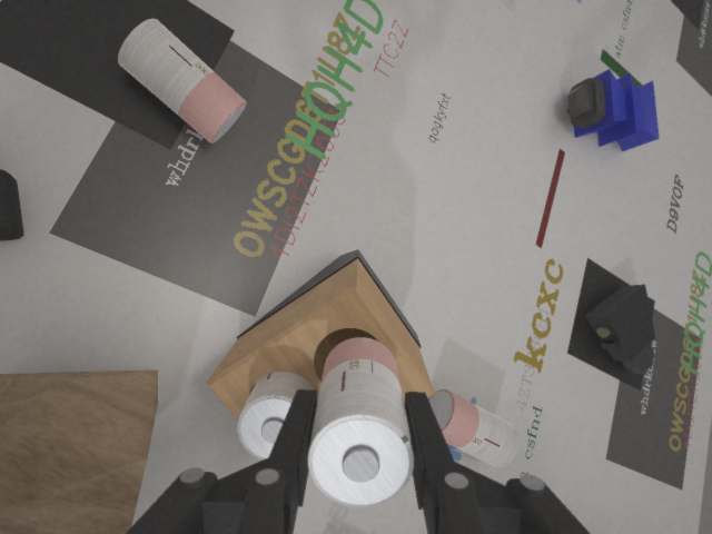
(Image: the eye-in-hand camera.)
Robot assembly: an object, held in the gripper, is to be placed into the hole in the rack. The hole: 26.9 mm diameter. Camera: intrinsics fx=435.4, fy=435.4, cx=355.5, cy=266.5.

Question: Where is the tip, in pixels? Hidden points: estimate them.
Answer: (360, 371)
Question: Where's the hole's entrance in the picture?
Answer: (349, 362)
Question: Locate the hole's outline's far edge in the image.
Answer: (349, 395)
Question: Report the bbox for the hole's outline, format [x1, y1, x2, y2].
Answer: [313, 328, 386, 395]
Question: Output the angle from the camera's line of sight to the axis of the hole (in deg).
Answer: 25 degrees
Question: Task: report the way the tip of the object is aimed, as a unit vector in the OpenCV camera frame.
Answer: [0.01, -0.21, 0.98]
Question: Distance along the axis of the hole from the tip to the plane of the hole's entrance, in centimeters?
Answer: 0.70 cm
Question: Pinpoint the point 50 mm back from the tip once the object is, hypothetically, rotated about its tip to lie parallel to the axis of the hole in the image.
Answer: (360, 463)
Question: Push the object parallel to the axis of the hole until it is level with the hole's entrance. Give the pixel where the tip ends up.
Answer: (360, 363)
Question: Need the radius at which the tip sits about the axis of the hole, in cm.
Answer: 0.40 cm
